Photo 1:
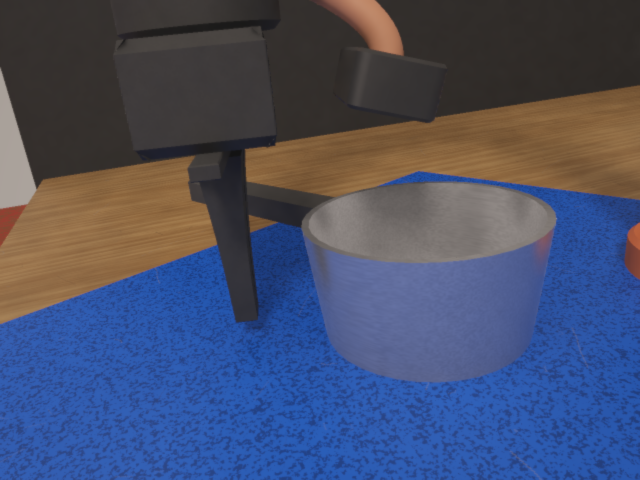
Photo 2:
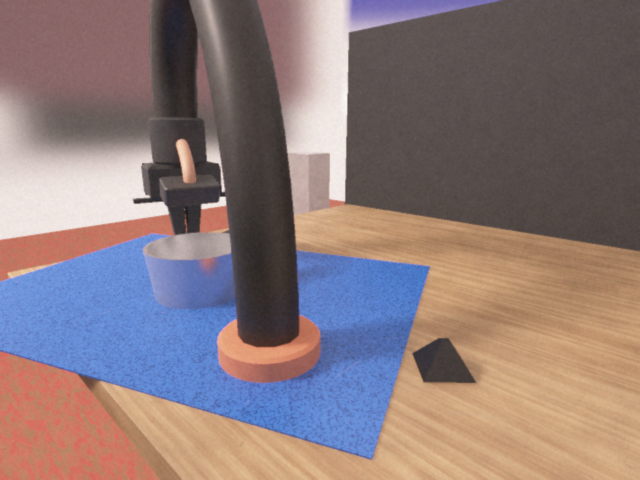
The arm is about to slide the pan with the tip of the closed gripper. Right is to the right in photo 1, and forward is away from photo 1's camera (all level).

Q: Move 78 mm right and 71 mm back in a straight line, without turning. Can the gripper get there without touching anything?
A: No.
